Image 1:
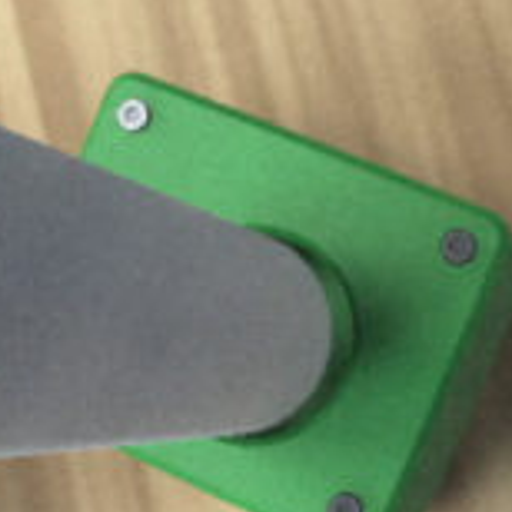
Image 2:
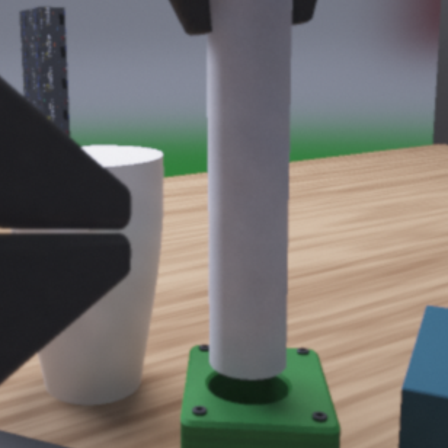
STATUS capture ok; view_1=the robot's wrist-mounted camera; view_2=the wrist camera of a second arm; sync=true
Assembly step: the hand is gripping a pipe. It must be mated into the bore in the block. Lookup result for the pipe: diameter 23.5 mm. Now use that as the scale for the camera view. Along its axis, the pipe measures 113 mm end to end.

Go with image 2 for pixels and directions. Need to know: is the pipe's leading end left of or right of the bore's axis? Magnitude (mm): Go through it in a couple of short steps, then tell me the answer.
Tip at [247, 361], bore at [248, 383]
Gap along the axis ≈ 7.0 mm
Pushed straight in, it lands at [247, 383]
Its miss has a component of 0.6 px left
Scale that way ≈ 3.26 px/mm
Offset = 0.6 / 3.26 = 0.2 mm
=> 0.2 mm left

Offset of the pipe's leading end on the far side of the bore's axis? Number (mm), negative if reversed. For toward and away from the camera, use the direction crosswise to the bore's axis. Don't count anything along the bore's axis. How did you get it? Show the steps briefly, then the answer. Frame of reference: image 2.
Image 2: tip at [247, 361], bore at [248, 383]
Image 1: tip at [232, 332], bore at [251, 335]
Let g be the gap along the axis, d the offset away from image 2's camera, and s the offset to the right in image 2
s ≈ -0.2 mm
In image 2 it looks 6.5 mm out along the axis: 0.89 g + 0.45 d = 6.5
In image 1 it looks 2.2 mm out along the axis: 0.23 g + 0.94 d - 0.27 s = 2.2
Solving: g = 7.0 mm, d = 0.6 mm
=> 0.6

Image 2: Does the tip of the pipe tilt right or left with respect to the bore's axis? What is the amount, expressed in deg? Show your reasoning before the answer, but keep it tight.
Tip at [247, 361]
50 mm back along its center line: [248, 204]
If it were straight, that would be at [249, 204]
The difference has a component of 0.7 px left
At about 3.43 px/mm, that's 0.7 / 3.43 = 0.2 mm
Its tail end leans asin(0.2 / 50) = 0° that way
=> 0°

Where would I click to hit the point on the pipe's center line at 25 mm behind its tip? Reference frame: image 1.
[173, 323]

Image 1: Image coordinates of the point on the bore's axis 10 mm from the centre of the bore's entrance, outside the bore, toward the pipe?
[231, 332]

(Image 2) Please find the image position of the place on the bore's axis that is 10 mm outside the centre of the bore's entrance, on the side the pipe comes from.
[248, 353]

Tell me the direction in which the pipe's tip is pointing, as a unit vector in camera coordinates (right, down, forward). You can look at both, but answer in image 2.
[0.03, 0.98, 0.19]

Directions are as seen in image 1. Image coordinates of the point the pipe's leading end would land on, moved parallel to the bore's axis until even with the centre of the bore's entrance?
[246, 334]
